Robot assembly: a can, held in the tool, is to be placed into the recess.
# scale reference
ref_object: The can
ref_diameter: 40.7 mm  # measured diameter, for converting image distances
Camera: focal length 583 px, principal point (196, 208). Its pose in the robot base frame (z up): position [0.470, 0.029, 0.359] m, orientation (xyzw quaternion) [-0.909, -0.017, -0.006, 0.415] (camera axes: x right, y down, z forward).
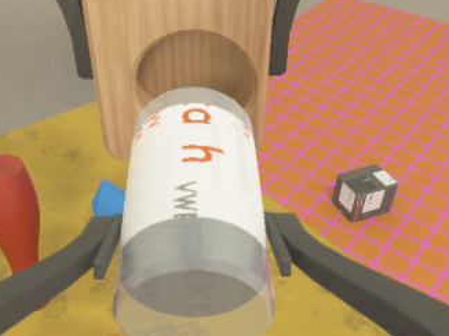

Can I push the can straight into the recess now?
Yes. It's lined up and straight, so guide it straight in.
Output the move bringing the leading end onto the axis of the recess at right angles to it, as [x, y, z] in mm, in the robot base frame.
[0.1, 0.0, -0.9]
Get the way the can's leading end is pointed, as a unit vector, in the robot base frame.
[-0.03, 1.00, 0.04]
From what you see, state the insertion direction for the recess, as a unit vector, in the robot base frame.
[-0.03, 1.00, 0.04]
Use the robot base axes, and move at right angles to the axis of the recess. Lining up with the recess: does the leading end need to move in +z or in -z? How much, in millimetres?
-z, 0.9 mm
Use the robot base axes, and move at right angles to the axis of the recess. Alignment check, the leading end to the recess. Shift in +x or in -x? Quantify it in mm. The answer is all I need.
+x, 0.1 mm
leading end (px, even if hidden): (193, 135)
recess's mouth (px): (193, 89)
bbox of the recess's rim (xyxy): [134, 34, 252, 137]
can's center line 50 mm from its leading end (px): (193, 239)
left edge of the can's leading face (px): (140, 135)
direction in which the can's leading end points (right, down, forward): [0.00, -0.68, 0.73]
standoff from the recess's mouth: 31.1 mm
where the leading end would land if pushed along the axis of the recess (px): (193, 87)
